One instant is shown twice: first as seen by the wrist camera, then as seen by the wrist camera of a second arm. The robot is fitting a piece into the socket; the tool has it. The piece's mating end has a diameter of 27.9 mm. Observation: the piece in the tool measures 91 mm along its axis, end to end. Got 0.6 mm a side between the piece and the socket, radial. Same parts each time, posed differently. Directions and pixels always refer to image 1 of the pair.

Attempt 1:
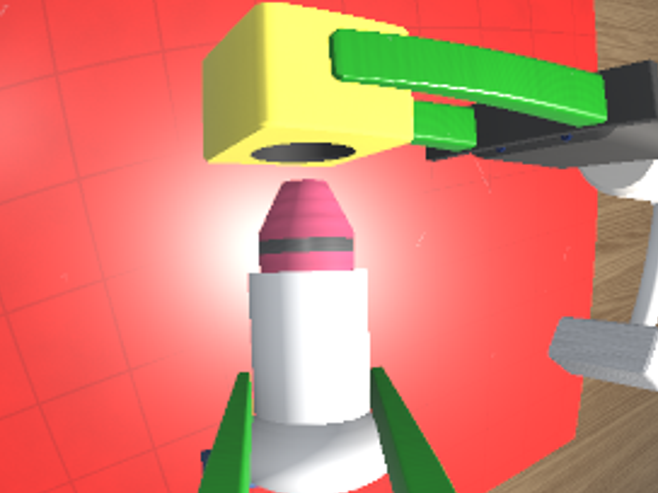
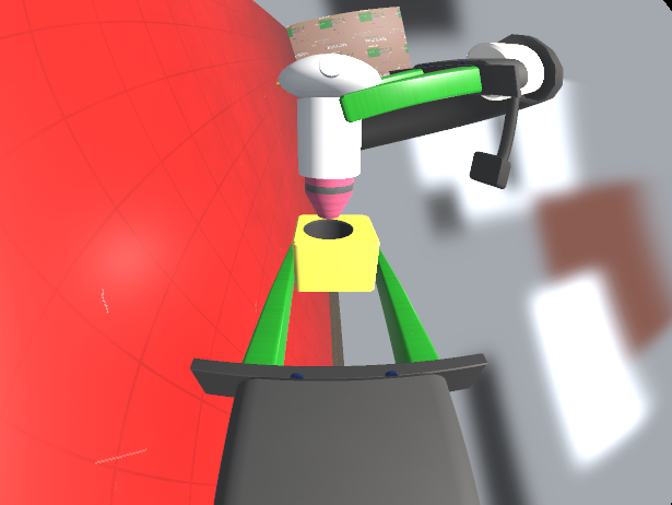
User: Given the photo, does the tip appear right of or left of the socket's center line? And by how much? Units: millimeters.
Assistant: 0.0 mm
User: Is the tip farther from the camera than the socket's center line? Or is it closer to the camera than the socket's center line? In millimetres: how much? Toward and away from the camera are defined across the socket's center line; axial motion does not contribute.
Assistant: 0.0 mm
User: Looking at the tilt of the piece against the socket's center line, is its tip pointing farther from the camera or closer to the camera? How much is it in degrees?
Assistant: 0°
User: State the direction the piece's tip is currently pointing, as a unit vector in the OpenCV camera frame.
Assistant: [-0.03, -0.98, -0.20]

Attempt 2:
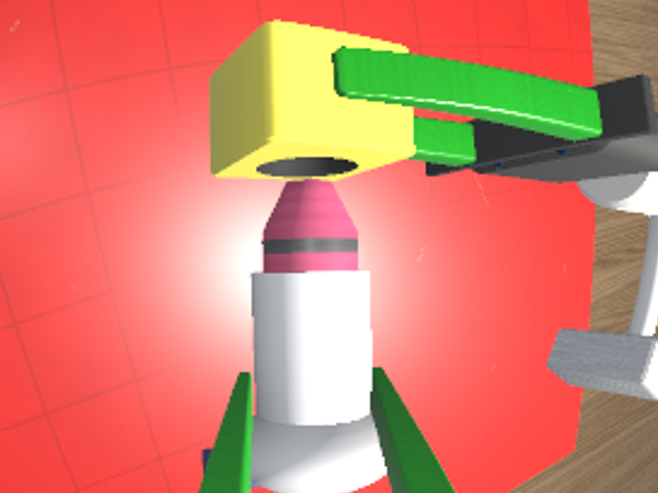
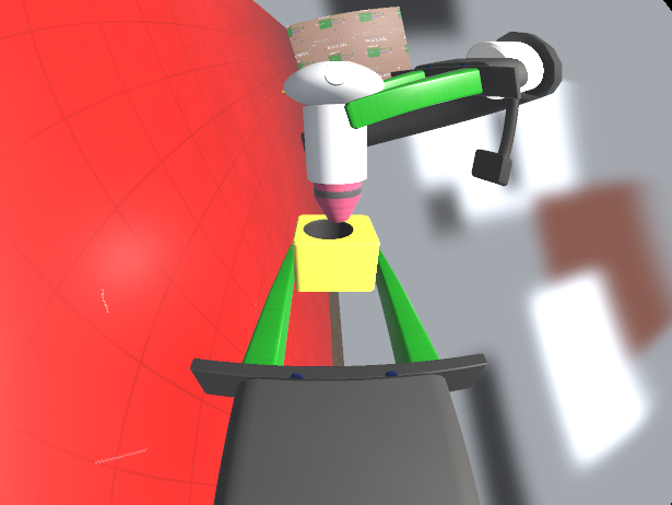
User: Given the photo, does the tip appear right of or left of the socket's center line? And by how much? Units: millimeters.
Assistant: 0.3 mm right
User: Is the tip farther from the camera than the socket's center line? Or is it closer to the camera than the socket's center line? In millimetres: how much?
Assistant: 6.7 mm closer
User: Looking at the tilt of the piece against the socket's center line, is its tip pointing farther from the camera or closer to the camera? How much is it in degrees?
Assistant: 3° closer
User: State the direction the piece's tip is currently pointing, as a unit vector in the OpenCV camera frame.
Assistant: [-0.02, -0.98, -0.22]
